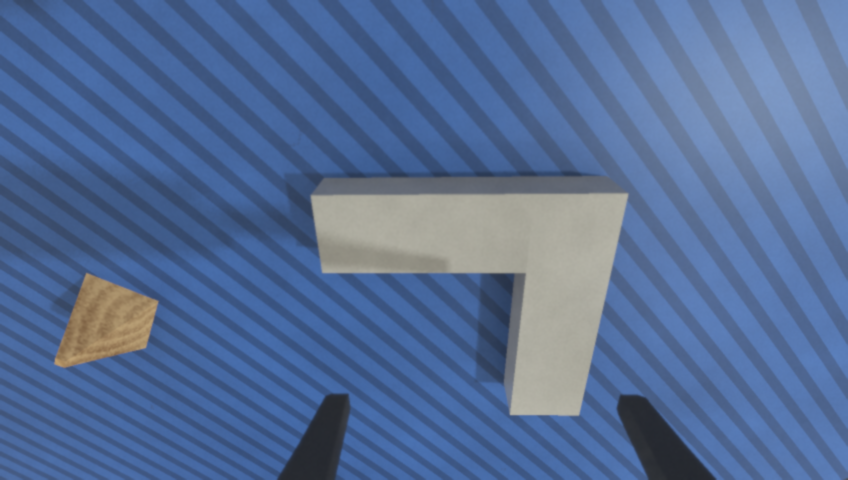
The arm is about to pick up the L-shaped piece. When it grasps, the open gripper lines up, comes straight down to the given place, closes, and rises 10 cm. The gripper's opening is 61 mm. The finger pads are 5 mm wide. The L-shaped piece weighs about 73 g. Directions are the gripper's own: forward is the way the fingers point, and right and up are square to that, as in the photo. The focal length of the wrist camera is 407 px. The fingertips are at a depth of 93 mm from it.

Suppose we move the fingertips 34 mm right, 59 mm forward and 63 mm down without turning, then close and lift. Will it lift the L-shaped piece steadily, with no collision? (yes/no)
yes

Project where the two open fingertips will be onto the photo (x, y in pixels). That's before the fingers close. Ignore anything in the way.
[471, 394] and [616, 395]

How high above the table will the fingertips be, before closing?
10 mm

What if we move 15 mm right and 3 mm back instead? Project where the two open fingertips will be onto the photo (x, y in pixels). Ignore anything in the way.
[412, 410] and [691, 412]

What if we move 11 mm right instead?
[397, 400] and [667, 401]

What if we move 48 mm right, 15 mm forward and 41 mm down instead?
[528, 457] and [732, 459]

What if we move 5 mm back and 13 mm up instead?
[337, 375] and [641, 376]
